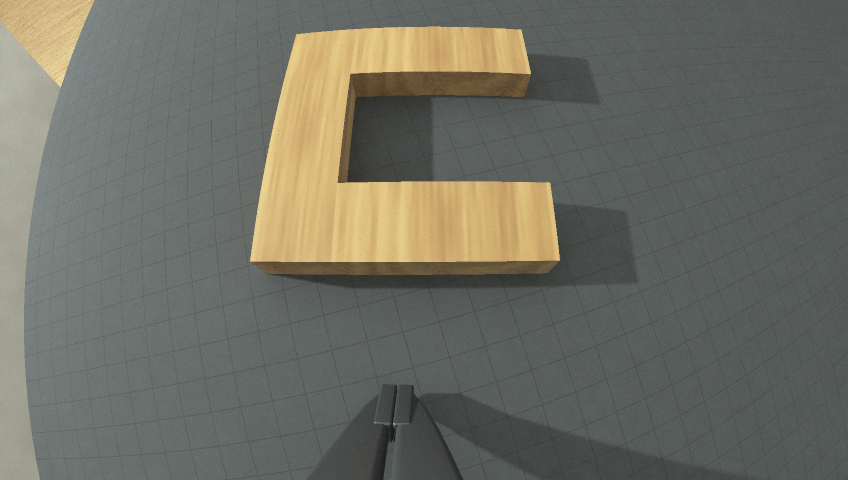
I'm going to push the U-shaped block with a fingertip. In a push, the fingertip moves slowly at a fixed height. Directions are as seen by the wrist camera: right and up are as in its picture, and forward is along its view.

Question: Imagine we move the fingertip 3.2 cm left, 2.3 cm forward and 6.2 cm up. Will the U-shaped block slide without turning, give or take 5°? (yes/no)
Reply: no
